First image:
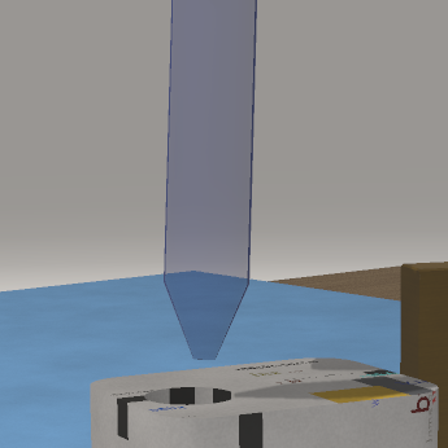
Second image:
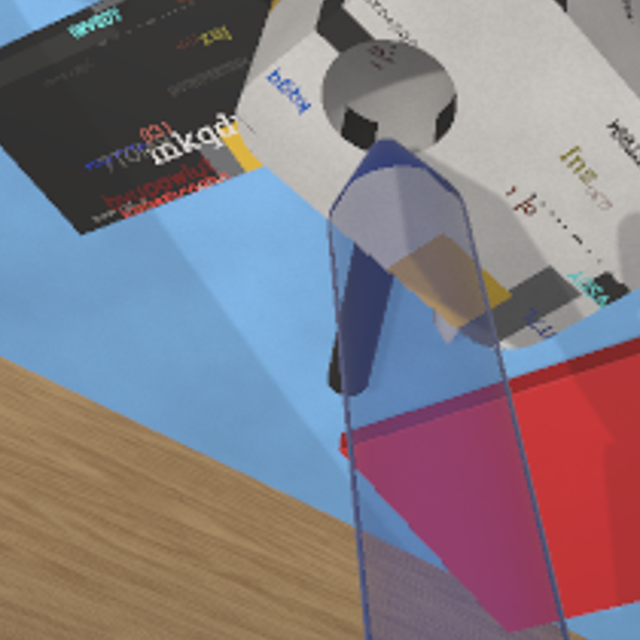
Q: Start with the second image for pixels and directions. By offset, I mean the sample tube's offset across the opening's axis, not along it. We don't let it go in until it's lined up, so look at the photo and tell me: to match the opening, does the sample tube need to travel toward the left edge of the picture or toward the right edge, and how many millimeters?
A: Toward the left edge, 0.8 mm
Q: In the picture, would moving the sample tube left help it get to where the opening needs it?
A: Yes
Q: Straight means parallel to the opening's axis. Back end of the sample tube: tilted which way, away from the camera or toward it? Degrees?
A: Toward the camera, 2.2°
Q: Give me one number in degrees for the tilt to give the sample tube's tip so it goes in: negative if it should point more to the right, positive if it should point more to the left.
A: -10.5°
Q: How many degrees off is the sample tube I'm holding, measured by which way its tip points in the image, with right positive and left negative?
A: -10.5°
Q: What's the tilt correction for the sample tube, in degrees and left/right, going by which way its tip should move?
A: 10.5° right
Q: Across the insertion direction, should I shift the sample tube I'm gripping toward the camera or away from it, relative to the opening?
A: I should shift it toward the camera.
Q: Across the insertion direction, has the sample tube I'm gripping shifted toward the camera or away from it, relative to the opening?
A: It has shifted away from the camera.
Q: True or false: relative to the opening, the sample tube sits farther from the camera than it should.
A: True
